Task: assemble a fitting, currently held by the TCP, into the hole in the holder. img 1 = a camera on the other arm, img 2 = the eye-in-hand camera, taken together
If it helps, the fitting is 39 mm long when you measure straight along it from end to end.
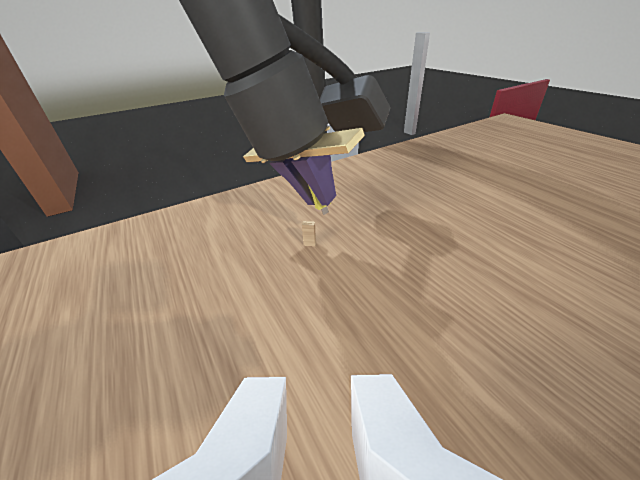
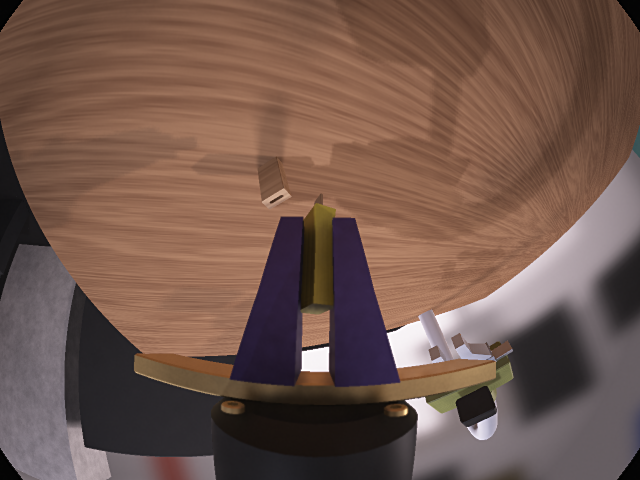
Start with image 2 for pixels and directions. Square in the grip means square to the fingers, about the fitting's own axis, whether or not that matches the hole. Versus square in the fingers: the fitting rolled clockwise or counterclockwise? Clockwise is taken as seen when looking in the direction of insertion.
Clockwise
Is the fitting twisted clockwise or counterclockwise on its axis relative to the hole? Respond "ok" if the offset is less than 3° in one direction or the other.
Counterclockwise
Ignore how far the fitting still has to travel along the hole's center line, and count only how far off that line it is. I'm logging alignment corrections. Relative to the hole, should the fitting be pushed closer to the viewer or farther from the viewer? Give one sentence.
It should be pushed farther from the viewer.
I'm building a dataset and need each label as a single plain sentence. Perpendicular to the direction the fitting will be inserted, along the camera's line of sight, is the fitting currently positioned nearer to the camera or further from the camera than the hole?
It is positioned nearer to the camera.
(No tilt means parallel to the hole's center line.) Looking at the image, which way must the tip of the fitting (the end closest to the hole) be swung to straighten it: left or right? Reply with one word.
left
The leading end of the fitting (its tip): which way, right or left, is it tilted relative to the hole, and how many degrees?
Right, 16°
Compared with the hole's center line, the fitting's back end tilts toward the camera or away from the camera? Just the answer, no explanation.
Away
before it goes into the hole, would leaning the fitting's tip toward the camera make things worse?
yes
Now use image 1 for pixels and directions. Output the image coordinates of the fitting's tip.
[326, 213]
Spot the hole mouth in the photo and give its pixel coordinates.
[308, 223]
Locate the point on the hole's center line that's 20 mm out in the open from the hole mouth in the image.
[306, 203]
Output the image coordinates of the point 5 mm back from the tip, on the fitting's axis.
[324, 208]
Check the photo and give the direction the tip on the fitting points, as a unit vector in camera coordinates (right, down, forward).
[0.32, 0.80, 0.51]
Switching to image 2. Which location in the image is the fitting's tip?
[318, 198]
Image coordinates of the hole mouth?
[276, 199]
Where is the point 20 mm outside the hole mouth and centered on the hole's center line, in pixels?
[284, 237]
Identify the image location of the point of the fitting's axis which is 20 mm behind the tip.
[317, 247]
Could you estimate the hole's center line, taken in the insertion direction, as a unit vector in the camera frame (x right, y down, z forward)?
[-0.26, -0.78, 0.56]
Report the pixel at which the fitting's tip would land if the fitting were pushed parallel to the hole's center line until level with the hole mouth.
[311, 179]
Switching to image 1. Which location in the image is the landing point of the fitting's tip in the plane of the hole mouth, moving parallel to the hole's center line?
[326, 224]
